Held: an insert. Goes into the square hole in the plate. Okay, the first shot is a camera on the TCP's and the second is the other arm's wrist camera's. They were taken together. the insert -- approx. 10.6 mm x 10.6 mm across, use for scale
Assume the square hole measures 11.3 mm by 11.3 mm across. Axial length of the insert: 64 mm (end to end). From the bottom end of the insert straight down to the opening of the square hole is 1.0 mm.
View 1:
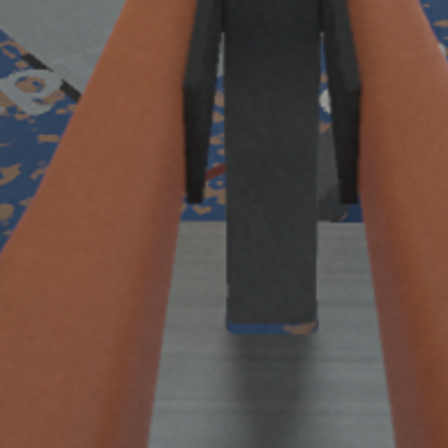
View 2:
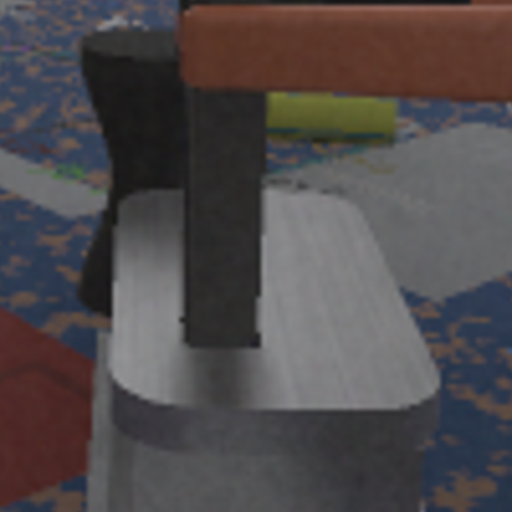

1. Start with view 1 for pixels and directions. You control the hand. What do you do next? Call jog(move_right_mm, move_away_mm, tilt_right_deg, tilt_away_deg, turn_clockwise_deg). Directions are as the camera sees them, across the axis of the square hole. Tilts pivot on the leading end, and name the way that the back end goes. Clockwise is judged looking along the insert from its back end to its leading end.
jog(0.0, -0.3, 0, 0, 0)
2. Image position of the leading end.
(271, 292)
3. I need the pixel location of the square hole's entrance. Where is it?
(271, 300)
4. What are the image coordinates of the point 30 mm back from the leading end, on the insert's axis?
(271, 77)
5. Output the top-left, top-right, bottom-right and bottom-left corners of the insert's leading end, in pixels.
(230, 263), (312, 264), (316, 324), (227, 323)
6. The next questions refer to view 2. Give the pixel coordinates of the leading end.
(218, 323)
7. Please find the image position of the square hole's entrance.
(220, 330)
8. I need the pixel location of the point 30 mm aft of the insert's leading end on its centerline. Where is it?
(225, 121)
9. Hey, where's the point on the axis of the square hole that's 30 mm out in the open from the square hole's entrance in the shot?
(227, 128)
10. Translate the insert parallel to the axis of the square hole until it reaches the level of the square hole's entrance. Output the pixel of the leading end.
(218, 330)
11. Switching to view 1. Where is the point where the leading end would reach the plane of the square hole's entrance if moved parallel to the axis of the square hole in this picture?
(271, 299)
